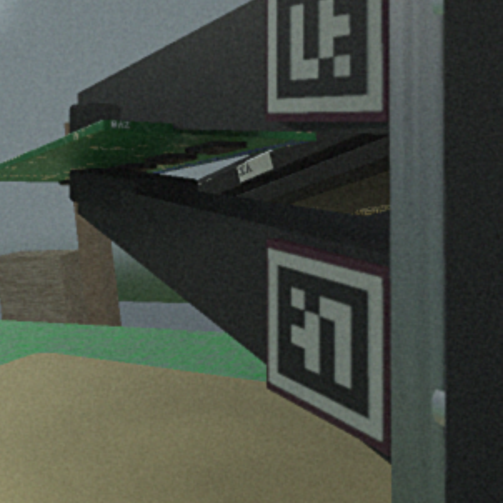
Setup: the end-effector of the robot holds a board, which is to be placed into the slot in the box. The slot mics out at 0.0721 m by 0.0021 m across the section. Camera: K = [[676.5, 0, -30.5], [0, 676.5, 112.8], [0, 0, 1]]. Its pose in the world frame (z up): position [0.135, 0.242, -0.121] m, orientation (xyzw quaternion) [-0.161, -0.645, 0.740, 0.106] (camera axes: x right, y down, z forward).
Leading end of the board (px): [190, 163]
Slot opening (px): [308, 161]
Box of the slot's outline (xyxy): [210, 93, 463, 205]
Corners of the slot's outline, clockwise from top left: [210, 197], [459, 93], [463, 105], [212, 205]
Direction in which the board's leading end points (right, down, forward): [0.97, 0.05, 0.25]
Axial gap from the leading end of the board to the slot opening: 23 mm
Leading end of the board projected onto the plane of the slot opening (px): [281, 162]

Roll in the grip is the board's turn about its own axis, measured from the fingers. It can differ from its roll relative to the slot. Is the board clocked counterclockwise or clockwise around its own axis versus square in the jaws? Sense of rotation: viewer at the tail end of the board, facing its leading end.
Counterclockwise

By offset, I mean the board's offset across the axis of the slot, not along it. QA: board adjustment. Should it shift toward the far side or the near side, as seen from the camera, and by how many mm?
Near side, 8 mm

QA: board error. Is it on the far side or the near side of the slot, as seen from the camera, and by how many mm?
Far side, 8 mm

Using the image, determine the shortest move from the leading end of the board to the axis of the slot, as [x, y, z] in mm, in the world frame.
[0.8, 7.7, -0.5]

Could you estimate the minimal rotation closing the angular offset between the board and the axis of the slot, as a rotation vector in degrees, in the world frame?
[0, 3, 1]

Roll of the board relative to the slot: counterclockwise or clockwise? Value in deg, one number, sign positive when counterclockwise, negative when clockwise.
-9.3

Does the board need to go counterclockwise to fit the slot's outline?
Yes

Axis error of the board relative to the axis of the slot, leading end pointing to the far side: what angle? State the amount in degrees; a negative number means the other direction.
-0.7

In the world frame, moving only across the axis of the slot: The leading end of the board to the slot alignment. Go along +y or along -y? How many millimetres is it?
+y, 8 mm

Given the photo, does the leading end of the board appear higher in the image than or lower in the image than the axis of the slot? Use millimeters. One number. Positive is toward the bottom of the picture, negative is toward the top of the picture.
0

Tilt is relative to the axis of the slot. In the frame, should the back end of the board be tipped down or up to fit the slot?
down

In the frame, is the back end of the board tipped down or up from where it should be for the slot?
up
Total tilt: 2.7°
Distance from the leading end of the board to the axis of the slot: 8 mm
